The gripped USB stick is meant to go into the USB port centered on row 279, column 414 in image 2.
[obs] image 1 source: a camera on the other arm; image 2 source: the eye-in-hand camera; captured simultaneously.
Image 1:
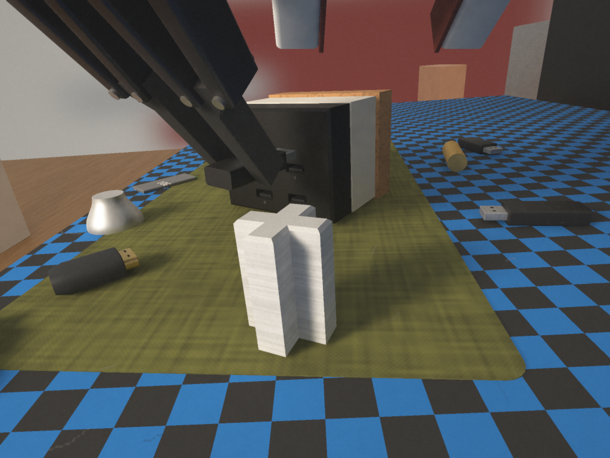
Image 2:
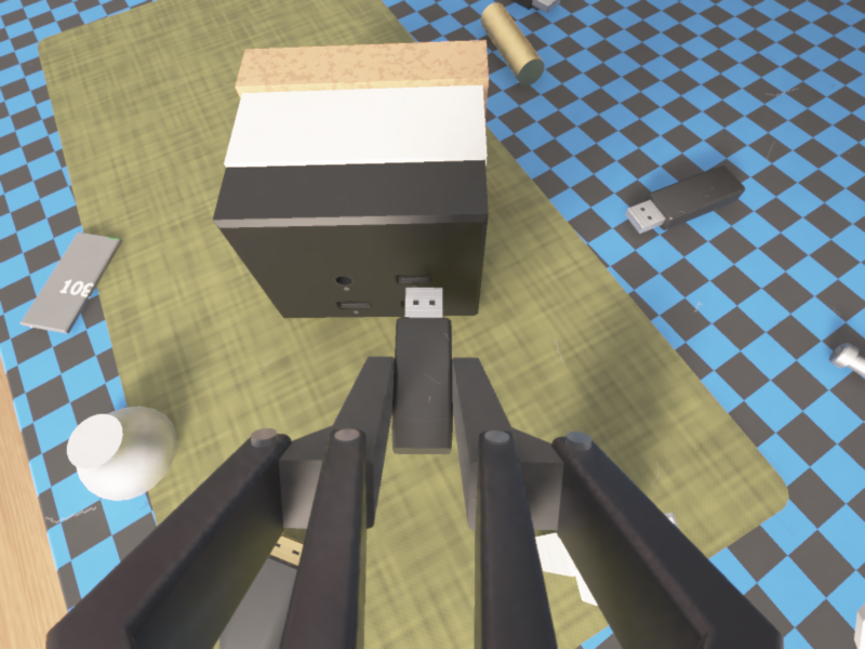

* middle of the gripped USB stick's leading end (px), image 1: [287, 153]
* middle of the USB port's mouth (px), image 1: [294, 168]
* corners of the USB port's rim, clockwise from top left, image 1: [285, 163], [303, 164], [304, 173], [286, 171]
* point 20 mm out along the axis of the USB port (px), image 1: [273, 177]
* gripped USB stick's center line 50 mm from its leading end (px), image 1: [220, 177]
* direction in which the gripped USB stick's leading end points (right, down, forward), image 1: [0.56, -0.37, 0.74]
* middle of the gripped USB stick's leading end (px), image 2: [424, 290]
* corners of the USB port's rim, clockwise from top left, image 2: [395, 275], [431, 275], [432, 282], [397, 283]
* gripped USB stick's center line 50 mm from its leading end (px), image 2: [422, 444]
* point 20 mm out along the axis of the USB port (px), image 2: [413, 329]
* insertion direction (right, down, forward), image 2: [0.01, -0.90, 0.43]
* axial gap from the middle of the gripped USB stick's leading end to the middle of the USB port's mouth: 11.6 mm
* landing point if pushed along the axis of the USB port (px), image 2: [424, 260]
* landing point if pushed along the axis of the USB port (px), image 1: [299, 148]
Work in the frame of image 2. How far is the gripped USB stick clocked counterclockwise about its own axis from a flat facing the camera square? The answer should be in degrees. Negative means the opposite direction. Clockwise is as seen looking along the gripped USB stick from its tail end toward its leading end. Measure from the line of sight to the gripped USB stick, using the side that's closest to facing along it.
0
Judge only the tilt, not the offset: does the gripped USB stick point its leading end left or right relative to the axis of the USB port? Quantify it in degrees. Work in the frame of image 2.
0°
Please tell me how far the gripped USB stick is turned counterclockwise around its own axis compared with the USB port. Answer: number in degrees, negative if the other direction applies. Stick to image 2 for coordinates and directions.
-4
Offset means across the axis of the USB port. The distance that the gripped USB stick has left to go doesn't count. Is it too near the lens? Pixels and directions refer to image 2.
Yes
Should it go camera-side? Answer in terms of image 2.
No.
